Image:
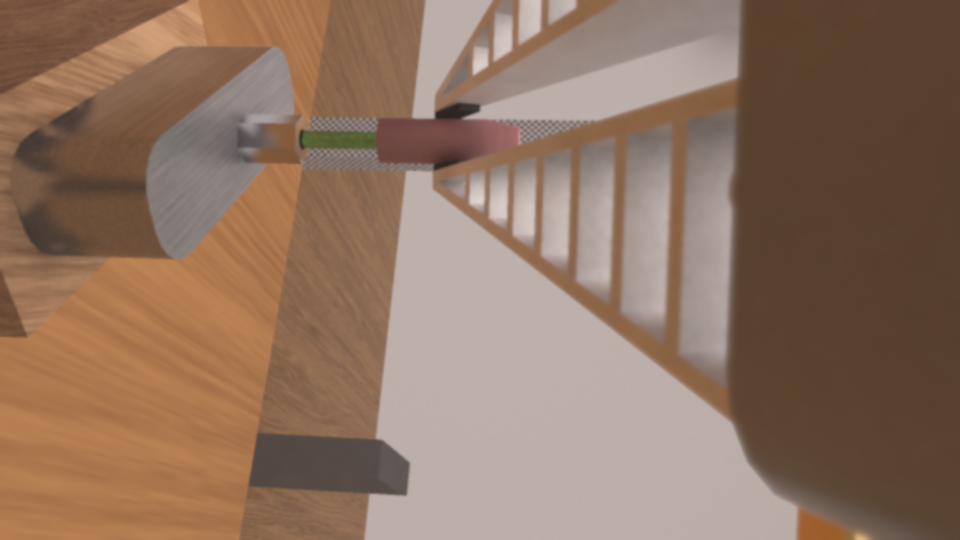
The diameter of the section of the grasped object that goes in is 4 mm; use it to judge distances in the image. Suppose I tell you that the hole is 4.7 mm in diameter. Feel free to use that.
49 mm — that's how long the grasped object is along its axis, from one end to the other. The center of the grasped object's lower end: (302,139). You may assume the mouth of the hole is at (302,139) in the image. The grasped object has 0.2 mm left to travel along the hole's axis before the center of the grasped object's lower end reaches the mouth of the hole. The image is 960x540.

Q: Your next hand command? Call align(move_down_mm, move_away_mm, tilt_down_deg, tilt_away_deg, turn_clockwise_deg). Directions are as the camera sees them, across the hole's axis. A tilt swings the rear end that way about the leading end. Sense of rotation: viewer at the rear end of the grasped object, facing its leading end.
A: align(0.0, 0.3, 0, 0, 0)
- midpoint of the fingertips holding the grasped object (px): (444,142)
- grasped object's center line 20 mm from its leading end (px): (390,140)
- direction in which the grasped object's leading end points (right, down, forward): [-0.99, -0.03, 0.09]
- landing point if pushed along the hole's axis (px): (301,139)
